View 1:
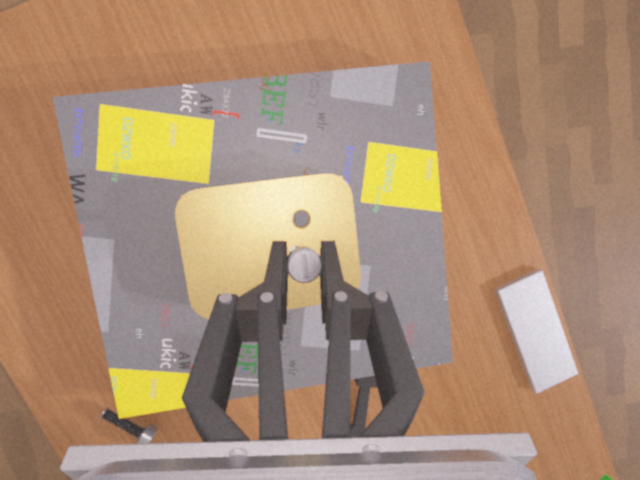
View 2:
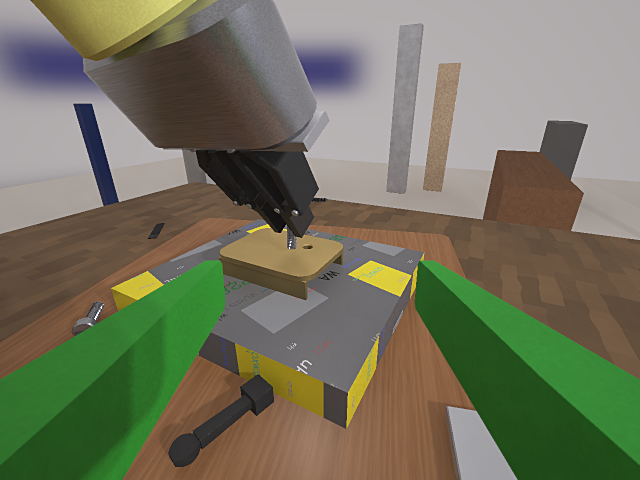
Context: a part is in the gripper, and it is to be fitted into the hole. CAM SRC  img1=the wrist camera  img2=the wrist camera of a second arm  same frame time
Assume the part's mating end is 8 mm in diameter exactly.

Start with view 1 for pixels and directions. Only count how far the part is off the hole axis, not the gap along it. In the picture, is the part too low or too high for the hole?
It's too low in the picture.
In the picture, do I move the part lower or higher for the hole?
Move it higher in the picture.
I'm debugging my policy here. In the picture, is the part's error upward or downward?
Downward
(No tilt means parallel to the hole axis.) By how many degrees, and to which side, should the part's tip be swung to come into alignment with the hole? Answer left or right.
4 degrees, right
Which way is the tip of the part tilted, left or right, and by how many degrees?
Left, 4 degrees
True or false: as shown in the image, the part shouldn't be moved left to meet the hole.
True
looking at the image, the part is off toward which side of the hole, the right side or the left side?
the left side
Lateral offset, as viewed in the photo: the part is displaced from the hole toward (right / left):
Left
